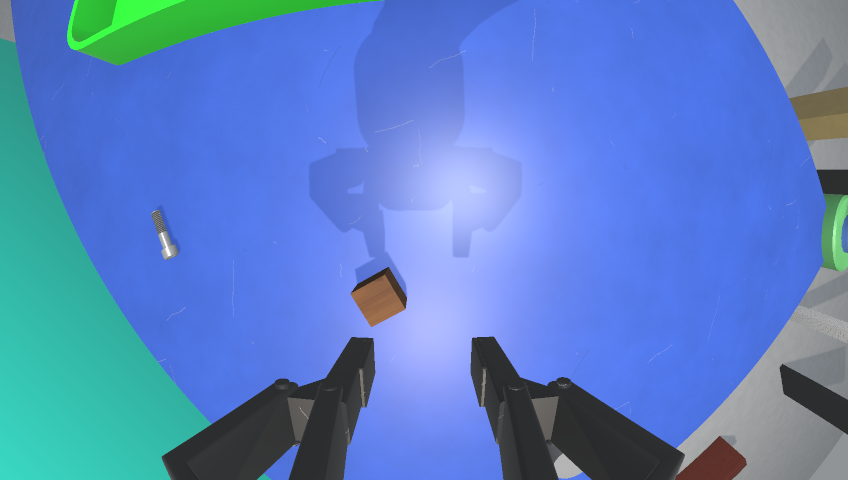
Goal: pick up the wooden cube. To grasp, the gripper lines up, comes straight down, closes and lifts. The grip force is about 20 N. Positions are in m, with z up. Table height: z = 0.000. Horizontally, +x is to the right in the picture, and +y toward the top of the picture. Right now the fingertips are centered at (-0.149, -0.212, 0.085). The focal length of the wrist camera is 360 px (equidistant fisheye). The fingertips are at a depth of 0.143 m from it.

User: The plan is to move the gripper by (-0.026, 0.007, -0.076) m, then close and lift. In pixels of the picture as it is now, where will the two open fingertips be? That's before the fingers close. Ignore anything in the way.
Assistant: (348, 290) and (413, 291)

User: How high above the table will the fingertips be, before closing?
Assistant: 0.009 m

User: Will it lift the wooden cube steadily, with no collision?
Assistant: Yes.
